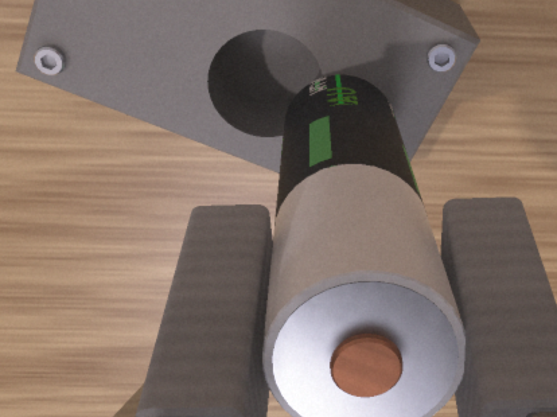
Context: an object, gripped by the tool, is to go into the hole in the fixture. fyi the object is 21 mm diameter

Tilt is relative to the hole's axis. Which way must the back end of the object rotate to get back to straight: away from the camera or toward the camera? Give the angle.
Away from the camera, 6°

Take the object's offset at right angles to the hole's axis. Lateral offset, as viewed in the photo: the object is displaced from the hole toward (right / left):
Right

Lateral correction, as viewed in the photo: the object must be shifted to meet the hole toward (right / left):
Left

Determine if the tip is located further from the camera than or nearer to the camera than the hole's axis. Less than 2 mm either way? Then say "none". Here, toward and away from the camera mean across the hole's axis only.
Further

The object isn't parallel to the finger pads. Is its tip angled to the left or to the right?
Left
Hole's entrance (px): [265, 85]
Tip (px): [339, 128]
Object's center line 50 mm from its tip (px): [354, 262]
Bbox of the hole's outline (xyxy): [207, 29, 323, 137]
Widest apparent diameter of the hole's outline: 116 px
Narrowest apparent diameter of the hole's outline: 106 px
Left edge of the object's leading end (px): [284, 126]
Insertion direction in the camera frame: [-0.03, -0.50, 0.87]
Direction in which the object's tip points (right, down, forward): [-0.04, -0.41, 0.91]
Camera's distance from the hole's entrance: 13.9 cm
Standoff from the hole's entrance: 0.3 cm
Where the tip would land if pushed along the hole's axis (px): [339, 122]
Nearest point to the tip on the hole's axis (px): [264, 91]
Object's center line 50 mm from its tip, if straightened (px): [350, 295]
